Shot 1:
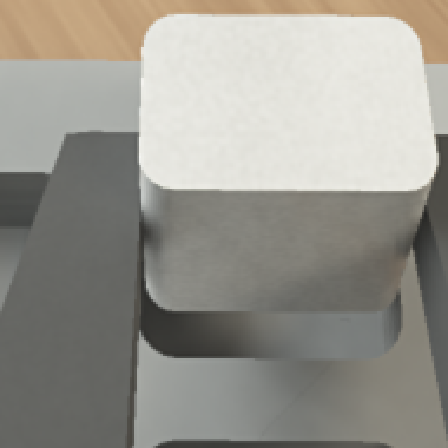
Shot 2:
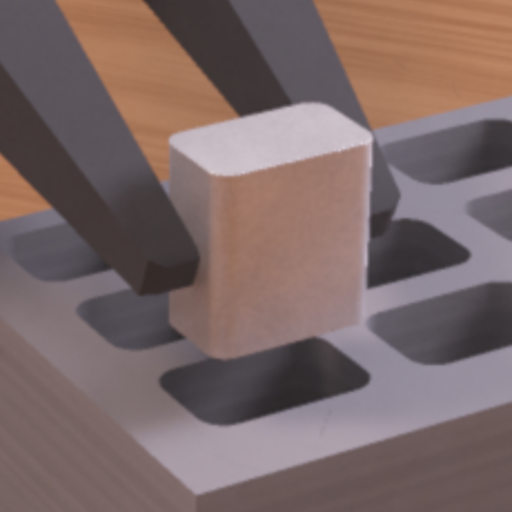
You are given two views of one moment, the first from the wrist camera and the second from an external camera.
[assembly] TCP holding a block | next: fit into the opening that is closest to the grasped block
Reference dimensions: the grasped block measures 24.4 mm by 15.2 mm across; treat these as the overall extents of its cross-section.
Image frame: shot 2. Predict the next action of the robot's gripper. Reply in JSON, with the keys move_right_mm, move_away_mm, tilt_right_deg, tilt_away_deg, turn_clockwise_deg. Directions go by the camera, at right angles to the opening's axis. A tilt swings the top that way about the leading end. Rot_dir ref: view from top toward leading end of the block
{"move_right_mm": -0.1, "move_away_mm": -0.3, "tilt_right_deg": 0, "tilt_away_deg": 0, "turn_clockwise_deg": 0}
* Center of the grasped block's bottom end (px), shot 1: x=269, y=227
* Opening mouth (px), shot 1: x=267, y=261
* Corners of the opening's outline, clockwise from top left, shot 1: x=141, y=173, x=386, y=175, x=407, y=360, x=134, y=357
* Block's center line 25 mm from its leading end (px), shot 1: x=284, y=106
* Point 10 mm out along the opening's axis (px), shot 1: x=272, y=222
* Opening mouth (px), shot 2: x=264, y=379
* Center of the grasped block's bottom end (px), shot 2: x=266, y=318
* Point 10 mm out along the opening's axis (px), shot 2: x=265, y=314
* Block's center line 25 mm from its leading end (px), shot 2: x=270, y=149
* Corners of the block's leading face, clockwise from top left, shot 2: x=160, y=316, x=313, y=276, x=372, y=320, x=216, y=363
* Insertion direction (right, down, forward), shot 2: [0.03, 0.85, 0.52]
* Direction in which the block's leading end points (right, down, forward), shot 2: [0.03, 0.85, 0.52]
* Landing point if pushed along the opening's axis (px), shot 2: x=265, y=378
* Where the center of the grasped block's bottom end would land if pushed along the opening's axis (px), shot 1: x=265, y=263
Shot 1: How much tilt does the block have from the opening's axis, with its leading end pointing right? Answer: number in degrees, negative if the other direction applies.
0
